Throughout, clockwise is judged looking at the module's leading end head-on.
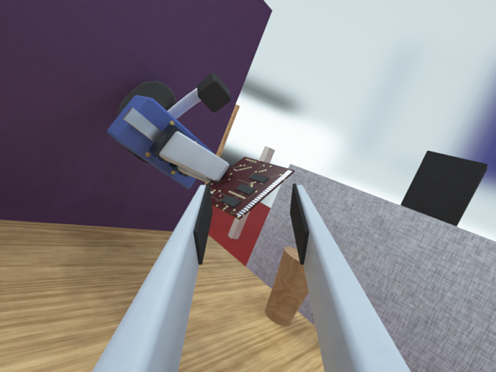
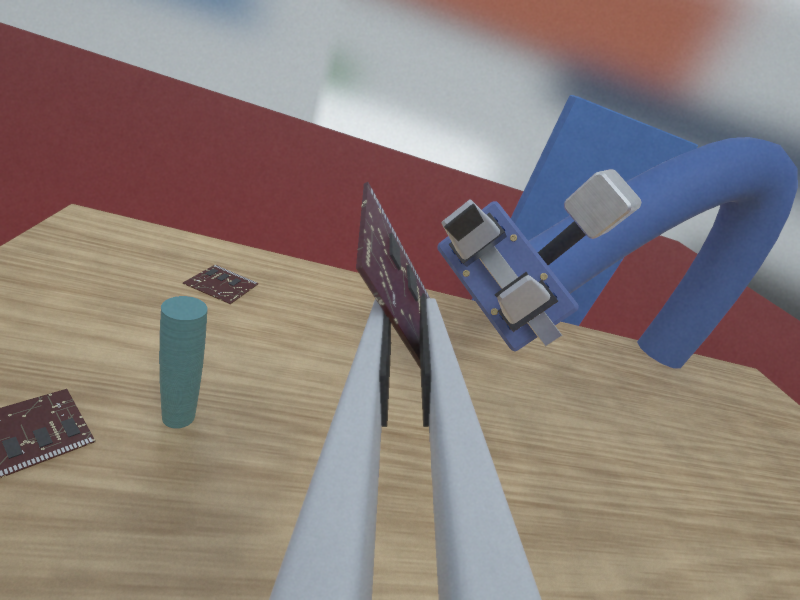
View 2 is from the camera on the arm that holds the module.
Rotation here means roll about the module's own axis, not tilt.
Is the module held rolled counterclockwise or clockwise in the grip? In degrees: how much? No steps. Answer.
clockwise, 25 degrees

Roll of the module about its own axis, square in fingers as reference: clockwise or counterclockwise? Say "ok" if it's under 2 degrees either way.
clockwise

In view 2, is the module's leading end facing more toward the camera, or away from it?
away
